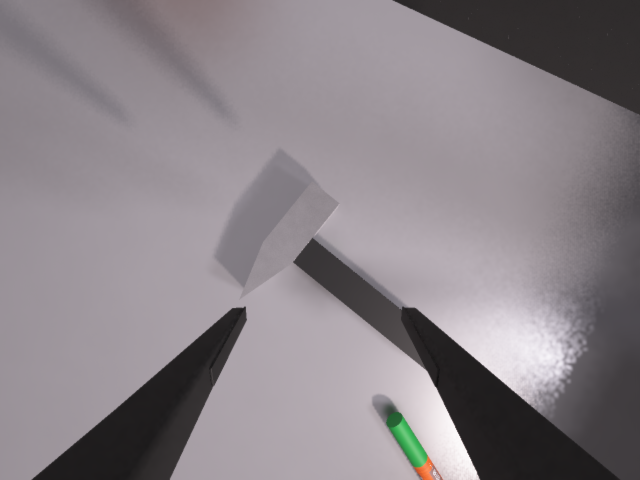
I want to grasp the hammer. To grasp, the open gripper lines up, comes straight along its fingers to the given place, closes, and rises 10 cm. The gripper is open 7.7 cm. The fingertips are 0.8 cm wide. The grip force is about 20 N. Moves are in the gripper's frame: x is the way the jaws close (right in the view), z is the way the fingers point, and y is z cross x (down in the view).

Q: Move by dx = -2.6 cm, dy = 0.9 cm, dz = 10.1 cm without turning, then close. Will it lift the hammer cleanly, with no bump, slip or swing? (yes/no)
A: no
